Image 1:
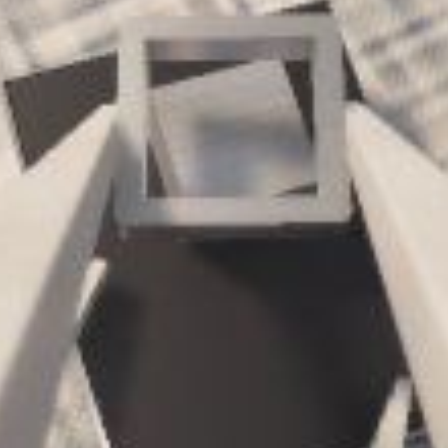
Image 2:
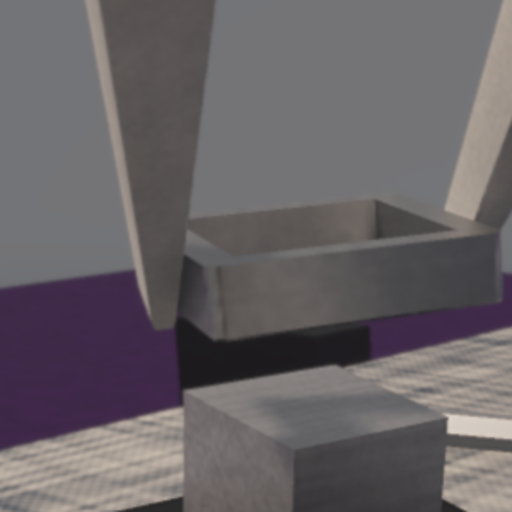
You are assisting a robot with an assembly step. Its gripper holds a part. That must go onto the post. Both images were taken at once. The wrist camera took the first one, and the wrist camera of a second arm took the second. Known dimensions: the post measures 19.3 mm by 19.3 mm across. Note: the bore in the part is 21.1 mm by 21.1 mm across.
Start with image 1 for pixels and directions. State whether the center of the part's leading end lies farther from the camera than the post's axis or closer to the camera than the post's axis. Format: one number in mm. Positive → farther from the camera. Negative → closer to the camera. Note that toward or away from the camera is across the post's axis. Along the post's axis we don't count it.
-4.6
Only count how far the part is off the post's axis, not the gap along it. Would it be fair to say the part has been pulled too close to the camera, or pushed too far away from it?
pulled
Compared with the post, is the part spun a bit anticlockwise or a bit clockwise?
clockwise
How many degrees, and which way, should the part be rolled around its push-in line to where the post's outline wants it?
17° counterclockwise.
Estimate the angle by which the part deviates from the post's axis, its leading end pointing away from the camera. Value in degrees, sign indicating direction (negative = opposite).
-3
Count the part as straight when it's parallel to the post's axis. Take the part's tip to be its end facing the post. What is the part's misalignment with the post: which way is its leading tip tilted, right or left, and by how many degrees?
Right, 7 degrees
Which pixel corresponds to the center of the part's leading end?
(231, 135)
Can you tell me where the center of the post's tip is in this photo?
(236, 134)
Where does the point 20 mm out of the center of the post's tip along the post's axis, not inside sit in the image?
(252, 84)
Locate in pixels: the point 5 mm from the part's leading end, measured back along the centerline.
(231, 119)
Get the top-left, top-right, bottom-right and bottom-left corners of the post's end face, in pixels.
(149, 89), (279, 55), (323, 179), (190, 218)
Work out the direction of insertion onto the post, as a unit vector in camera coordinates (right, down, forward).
[-0.16, 0.35, 0.92]
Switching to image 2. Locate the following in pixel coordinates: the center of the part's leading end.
(316, 292)
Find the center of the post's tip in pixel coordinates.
(316, 403)
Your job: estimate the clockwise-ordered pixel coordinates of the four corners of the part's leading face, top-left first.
(140, 284), (396, 252), (508, 302), (214, 343)
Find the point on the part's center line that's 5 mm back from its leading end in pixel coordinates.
(312, 240)
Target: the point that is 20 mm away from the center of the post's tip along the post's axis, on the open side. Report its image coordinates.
(324, 209)
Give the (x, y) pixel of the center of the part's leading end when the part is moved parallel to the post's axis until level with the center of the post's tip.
(311, 418)
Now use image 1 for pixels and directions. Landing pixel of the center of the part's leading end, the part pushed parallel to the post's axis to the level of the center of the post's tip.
(222, 163)
